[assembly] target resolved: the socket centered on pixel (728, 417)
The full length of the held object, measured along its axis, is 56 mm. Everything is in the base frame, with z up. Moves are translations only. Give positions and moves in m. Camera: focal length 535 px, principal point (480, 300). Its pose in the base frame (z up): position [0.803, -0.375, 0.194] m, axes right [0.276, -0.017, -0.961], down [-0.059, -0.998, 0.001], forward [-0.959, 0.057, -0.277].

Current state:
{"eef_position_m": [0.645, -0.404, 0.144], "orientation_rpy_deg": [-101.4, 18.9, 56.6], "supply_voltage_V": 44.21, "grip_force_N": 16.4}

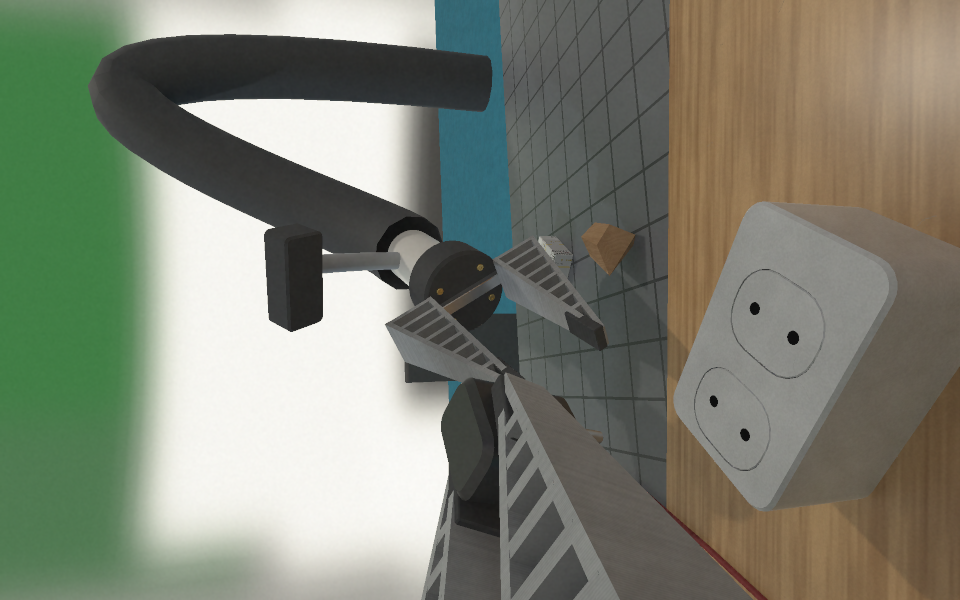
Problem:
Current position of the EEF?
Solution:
[0.645, -0.404, 0.144]

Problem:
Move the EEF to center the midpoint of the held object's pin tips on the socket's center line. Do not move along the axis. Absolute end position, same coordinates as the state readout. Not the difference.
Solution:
[0.631, -0.396, 0.144]

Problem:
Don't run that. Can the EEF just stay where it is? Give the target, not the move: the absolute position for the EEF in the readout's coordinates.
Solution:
[0.645, -0.404, 0.144]
